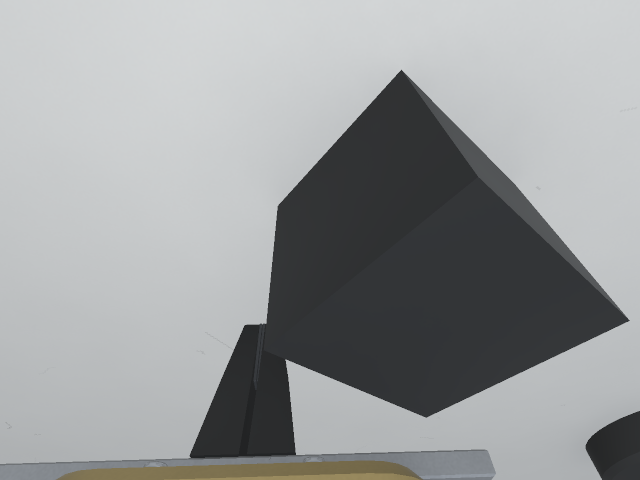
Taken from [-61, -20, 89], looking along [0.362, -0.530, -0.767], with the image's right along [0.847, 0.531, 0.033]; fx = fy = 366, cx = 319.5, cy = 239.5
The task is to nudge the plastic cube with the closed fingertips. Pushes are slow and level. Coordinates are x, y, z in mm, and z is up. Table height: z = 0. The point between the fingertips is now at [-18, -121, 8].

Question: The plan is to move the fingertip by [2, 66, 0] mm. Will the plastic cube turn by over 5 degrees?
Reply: Yes

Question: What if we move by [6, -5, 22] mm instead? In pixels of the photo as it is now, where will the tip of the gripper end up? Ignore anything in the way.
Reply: [268, 396]
